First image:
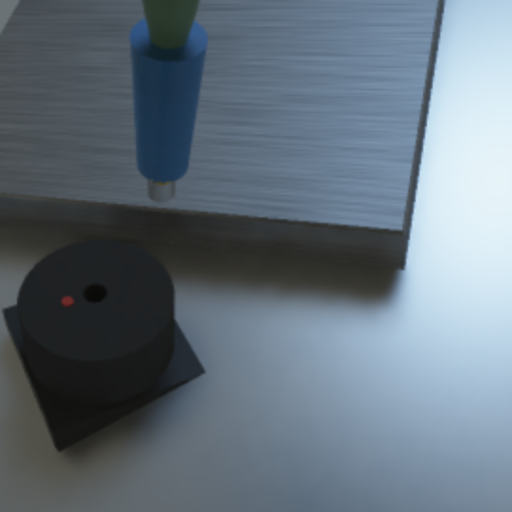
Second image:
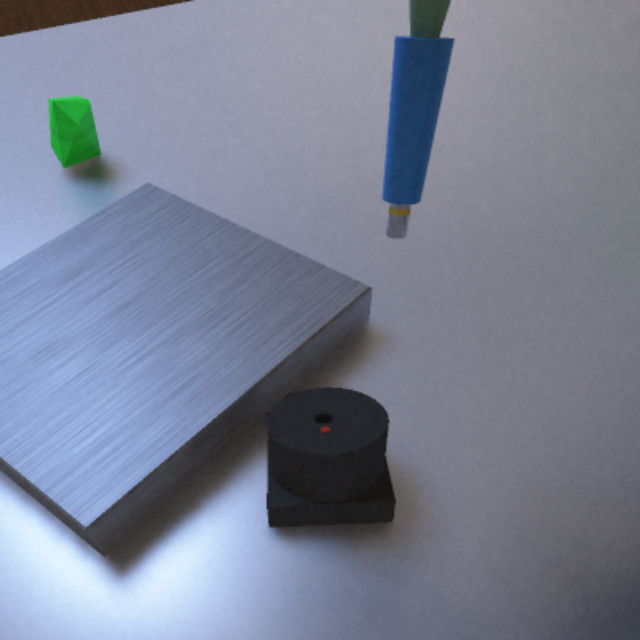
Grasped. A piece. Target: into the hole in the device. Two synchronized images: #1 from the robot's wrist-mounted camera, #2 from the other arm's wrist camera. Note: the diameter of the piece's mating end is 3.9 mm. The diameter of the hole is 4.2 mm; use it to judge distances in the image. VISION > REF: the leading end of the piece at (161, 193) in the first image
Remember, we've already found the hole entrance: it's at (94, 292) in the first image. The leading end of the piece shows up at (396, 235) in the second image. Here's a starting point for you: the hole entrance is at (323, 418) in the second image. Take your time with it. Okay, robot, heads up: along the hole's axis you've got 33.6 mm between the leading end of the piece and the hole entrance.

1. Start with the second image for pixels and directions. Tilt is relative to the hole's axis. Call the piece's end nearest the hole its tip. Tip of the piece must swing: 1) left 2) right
2
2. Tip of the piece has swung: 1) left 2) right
1
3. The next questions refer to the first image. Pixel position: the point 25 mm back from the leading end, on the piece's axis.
(168, 44)
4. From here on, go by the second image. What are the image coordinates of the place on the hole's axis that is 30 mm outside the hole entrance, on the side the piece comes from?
(324, 274)
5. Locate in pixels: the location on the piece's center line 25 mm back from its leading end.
(423, 47)
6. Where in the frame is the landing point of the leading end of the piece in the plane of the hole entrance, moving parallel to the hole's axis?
(381, 399)
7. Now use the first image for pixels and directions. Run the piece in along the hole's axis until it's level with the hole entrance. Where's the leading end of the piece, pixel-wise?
(163, 338)
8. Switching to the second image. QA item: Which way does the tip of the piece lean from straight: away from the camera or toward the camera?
The tip leans 2° toward the camera.
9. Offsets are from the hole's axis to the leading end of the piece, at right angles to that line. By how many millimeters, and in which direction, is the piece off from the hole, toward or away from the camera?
8.5 mm away from the camera
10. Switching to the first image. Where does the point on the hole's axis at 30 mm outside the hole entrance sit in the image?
(81, 165)
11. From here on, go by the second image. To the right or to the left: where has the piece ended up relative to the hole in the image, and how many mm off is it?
To the right, 12.9 mm
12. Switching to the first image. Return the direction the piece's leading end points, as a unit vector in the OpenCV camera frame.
[-0.03, 0.66, 0.75]
